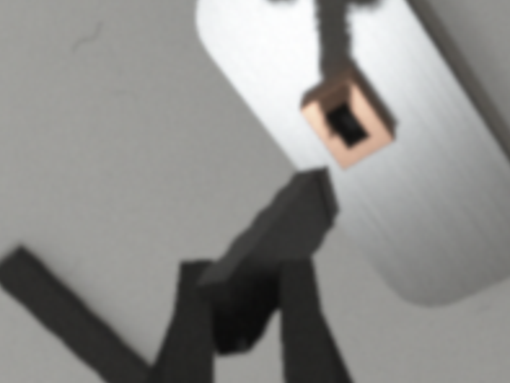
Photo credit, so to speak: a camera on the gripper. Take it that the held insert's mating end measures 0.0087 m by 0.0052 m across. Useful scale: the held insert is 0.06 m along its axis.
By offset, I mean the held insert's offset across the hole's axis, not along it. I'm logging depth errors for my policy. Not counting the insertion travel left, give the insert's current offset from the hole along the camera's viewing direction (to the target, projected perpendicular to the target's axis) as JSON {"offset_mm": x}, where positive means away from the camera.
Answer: {"offset_mm": 4.5}
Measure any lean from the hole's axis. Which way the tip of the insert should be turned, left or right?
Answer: It should be turned to the left.
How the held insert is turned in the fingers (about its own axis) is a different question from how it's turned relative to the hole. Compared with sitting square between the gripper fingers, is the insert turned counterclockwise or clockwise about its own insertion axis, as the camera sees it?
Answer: Counterclockwise
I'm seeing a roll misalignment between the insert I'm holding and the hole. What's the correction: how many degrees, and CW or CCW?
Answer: 17° CCW
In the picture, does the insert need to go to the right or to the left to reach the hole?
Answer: It needs to go to the right.
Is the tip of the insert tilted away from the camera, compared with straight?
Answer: Yes
